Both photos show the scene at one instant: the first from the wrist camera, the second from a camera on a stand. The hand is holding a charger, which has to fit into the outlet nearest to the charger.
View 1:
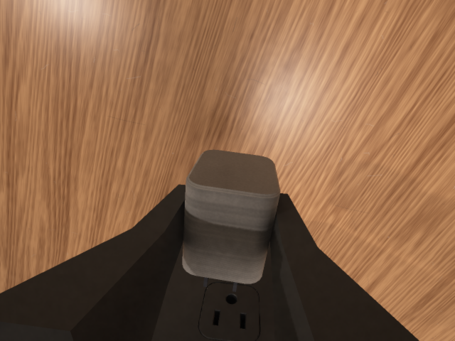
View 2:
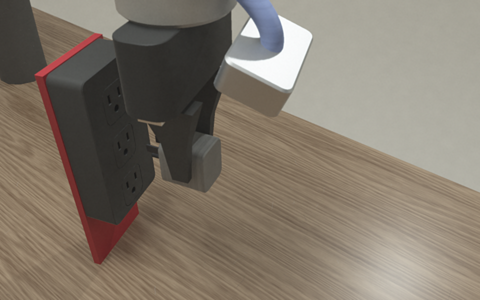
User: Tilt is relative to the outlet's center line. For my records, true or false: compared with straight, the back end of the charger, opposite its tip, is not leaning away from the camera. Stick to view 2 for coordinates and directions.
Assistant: True
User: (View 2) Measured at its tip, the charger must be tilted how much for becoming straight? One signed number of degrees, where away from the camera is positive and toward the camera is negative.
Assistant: -2°
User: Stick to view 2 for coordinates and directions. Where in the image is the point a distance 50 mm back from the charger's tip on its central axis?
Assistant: [208, 164]
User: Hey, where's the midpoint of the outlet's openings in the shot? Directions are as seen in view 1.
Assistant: [230, 309]
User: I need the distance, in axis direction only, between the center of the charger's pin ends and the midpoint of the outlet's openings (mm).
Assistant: 21.7 mm
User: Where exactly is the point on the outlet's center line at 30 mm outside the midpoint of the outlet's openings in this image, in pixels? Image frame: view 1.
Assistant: [234, 262]
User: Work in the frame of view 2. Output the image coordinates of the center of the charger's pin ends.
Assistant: [152, 148]
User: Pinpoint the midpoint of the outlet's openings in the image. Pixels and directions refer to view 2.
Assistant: [124, 146]
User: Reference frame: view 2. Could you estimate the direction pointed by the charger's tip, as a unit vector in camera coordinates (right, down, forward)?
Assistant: [-0.91, -0.25, 0.32]
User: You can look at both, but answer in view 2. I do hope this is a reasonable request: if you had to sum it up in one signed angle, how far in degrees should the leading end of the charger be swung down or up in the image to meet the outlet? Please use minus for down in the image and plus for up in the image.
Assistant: -2°
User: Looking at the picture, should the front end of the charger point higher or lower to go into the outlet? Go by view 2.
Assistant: lower
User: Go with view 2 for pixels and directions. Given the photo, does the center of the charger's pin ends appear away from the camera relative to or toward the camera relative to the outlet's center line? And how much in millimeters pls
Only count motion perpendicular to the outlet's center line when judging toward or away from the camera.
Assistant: Away, 4.0 mm
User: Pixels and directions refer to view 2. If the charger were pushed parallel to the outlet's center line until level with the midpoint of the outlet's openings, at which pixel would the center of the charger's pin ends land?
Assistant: [128, 142]
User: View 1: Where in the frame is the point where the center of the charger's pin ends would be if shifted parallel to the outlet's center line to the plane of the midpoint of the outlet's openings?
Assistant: [220, 307]
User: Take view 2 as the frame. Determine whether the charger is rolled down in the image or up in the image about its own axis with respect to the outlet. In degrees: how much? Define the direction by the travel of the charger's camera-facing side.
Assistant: Up, 1°
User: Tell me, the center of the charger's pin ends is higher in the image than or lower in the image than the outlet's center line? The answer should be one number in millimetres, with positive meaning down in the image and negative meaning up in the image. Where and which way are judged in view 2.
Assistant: -3.5
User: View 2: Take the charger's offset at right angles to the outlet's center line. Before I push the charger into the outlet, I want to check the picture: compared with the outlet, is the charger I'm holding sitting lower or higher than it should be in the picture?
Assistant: higher
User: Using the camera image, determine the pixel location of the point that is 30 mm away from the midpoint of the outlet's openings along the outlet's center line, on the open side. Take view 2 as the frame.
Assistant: [158, 154]
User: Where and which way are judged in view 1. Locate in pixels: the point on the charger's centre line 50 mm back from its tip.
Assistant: [234, 177]
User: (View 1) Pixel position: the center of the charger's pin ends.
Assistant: [221, 274]
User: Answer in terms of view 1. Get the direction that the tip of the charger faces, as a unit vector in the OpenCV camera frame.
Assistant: [-0.11, 0.91, 0.40]
